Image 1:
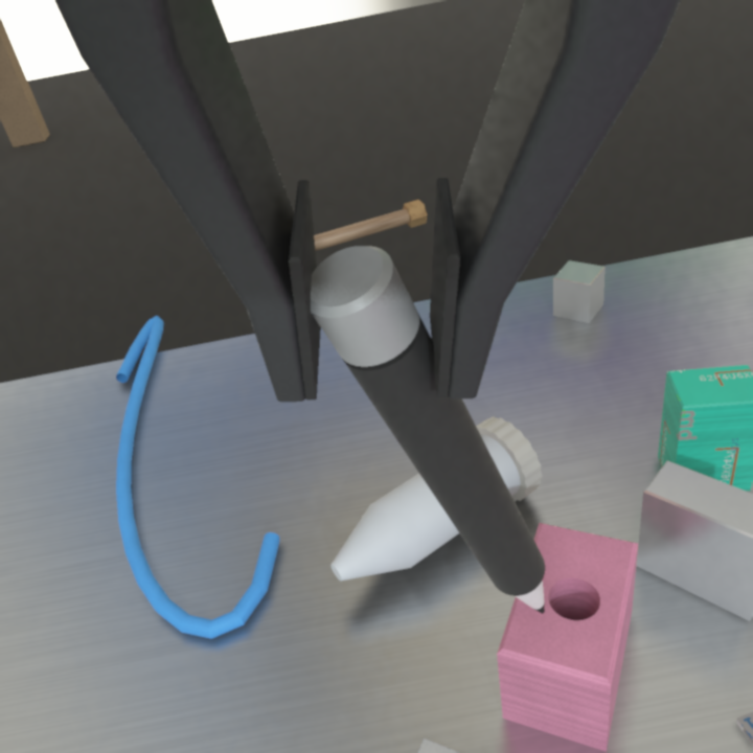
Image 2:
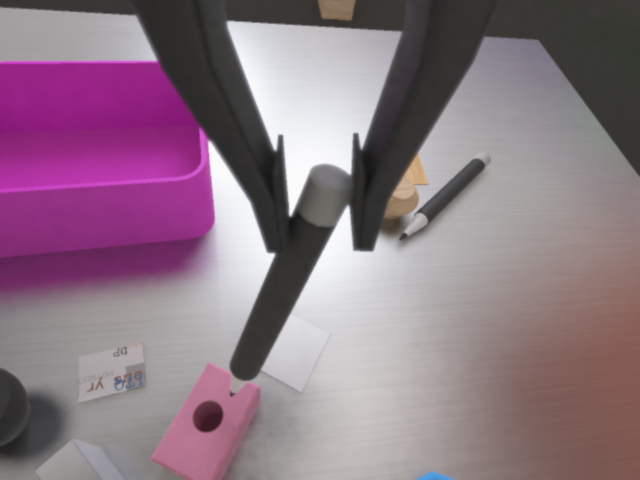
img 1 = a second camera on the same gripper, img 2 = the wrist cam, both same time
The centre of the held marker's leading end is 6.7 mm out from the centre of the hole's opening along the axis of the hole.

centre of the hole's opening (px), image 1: [574, 598]
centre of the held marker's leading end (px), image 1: [542, 611]
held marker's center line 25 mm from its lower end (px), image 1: [519, 572]
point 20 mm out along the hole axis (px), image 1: [574, 549]
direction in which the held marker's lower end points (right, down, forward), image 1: [0.37, 0.59, 0.72]
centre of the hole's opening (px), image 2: [208, 416]
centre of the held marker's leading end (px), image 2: [231, 395]
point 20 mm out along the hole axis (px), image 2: [202, 407]
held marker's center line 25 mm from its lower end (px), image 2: [244, 368]
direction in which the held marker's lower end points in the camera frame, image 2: [-0.35, 0.69, 0.63]
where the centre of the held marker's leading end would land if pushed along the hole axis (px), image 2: [232, 398]
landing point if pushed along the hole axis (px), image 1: [542, 626]

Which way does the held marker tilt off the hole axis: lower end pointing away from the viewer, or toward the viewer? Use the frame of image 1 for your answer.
away

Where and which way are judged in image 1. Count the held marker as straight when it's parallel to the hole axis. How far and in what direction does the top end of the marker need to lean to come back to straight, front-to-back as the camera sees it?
16° away from the camera

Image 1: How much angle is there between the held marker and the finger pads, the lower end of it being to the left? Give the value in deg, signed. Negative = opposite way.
-21

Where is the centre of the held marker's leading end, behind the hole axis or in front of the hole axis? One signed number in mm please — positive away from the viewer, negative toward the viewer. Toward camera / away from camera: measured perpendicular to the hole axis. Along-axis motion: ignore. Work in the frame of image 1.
-9.2

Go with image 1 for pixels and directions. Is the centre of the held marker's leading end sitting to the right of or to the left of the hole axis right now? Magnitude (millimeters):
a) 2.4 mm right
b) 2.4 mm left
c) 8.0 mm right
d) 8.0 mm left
d

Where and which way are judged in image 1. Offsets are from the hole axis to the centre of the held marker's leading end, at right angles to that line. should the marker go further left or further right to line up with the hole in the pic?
further right

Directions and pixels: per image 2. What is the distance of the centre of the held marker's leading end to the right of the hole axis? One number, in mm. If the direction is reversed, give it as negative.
9.6
